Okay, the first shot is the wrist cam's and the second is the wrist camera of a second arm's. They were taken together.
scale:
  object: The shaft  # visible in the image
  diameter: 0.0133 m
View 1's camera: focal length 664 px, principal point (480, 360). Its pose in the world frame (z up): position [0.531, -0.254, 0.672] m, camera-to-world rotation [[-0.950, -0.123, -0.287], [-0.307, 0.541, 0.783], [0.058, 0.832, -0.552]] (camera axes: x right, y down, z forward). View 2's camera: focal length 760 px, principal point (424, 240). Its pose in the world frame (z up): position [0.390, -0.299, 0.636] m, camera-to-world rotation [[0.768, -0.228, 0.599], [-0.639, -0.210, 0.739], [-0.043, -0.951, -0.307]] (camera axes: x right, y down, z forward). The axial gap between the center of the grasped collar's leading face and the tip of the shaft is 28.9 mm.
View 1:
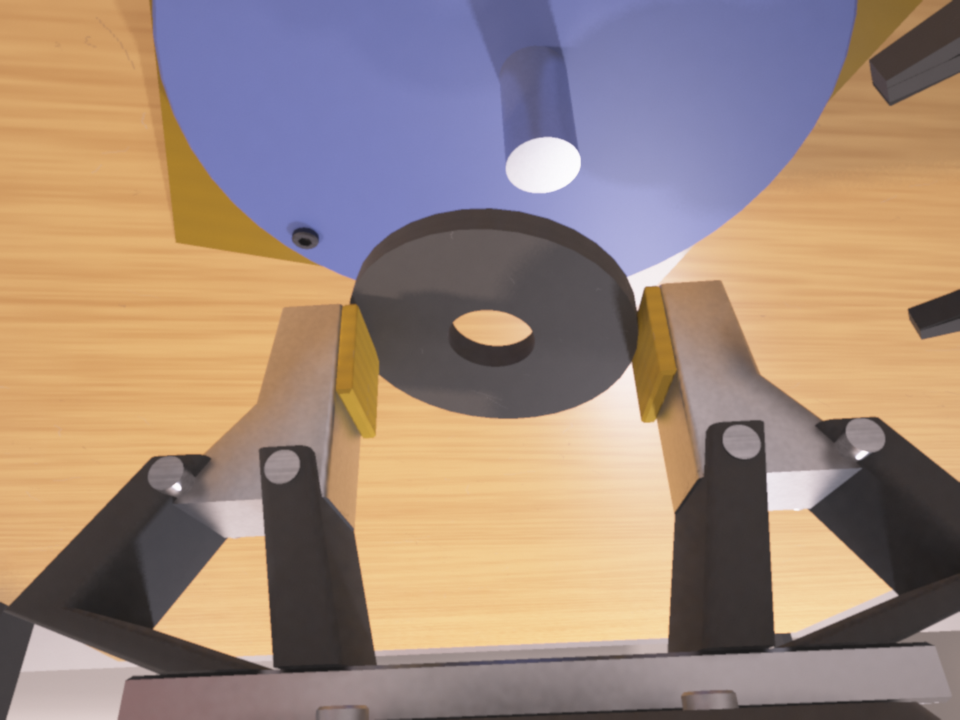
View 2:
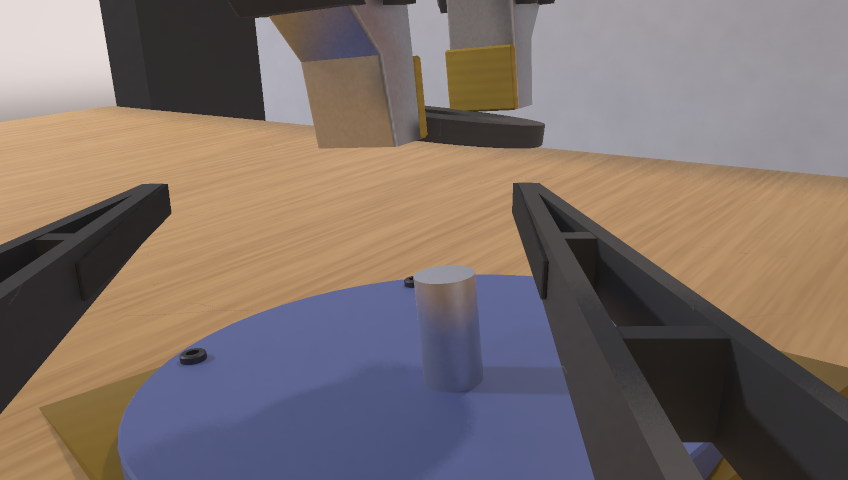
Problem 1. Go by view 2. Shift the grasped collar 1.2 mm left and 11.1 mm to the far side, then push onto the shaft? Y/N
No. That move goes the wrong way. Tilt the grasped collar's rear end 11 degrees left, pivoting on its leading end. Move the grasped collar 1.2 mm left and 11.1 mm to the near side. Then slide it straight on.
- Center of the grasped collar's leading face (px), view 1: (493, 318)
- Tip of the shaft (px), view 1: (542, 166)
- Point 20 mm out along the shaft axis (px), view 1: (552, 254)
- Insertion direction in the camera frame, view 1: [-0.03, -0.87, 0.49]
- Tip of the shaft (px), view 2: (444, 274)
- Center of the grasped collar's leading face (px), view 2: (437, 133)
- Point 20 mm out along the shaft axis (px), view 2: (435, 182)
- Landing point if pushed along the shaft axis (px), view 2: (448, 259)
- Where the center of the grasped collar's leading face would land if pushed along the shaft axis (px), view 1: (486, 187)
